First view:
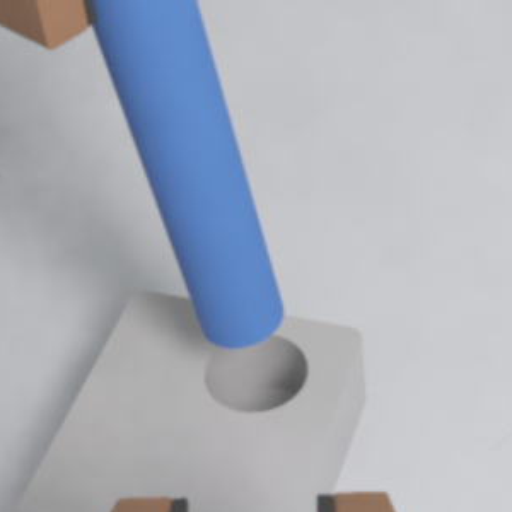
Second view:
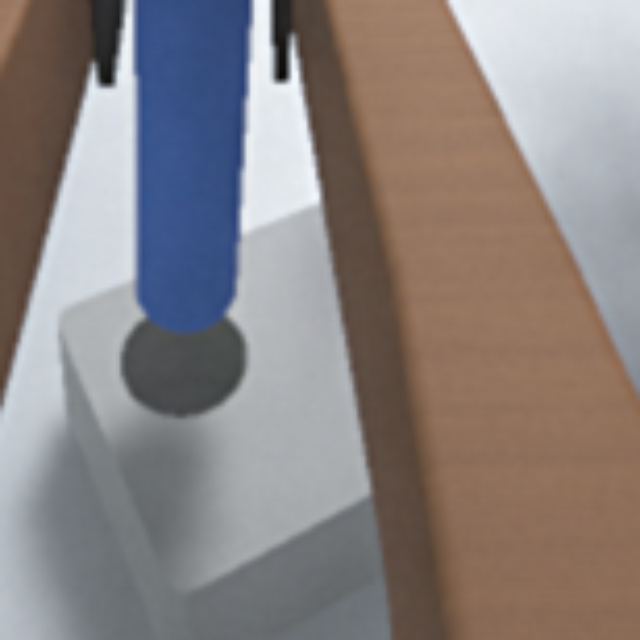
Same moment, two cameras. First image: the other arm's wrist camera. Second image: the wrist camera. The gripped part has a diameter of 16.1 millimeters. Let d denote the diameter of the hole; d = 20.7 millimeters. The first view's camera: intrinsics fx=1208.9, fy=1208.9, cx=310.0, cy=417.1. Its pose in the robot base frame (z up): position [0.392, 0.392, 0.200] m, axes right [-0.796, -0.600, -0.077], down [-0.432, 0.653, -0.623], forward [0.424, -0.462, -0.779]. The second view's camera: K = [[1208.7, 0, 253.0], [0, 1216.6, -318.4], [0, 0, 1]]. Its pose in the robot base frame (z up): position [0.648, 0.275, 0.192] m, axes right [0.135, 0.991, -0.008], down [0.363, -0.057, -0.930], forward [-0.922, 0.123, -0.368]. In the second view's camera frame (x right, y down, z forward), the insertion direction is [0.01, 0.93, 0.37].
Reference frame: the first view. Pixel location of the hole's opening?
[256, 372]
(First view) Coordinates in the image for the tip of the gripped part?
[242, 317]
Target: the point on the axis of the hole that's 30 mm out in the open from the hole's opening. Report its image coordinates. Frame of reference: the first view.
[237, 262]
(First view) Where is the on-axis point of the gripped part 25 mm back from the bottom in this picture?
[209, 215]
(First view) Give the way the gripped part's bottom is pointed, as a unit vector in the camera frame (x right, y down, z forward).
[0.18, 0.64, 0.75]
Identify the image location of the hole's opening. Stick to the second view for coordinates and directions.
[184, 357]
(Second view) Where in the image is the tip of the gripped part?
[185, 284]
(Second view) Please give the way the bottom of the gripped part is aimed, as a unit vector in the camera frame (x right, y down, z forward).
[-0.04, 0.89, 0.46]
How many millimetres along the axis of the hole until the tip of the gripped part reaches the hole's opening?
16.1 mm
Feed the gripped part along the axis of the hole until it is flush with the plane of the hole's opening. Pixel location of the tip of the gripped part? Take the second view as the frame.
[188, 359]
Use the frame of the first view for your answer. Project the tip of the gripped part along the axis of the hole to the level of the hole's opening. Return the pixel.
[252, 373]
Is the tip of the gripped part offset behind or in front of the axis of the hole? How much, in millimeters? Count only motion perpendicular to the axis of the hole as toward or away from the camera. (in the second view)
0.4 mm in front
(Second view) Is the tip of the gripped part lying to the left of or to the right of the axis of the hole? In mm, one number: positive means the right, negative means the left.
0.7
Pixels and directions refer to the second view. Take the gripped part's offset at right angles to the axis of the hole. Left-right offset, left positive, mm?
-0.7 mm
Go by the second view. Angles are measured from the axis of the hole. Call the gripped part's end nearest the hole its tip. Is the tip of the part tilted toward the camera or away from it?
away
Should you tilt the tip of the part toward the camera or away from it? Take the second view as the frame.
toward
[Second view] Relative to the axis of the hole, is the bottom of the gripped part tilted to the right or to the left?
left
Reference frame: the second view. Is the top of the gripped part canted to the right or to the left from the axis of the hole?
right
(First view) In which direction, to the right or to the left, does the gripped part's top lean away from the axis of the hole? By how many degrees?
6 degrees left
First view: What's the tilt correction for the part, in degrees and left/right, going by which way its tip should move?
6° left
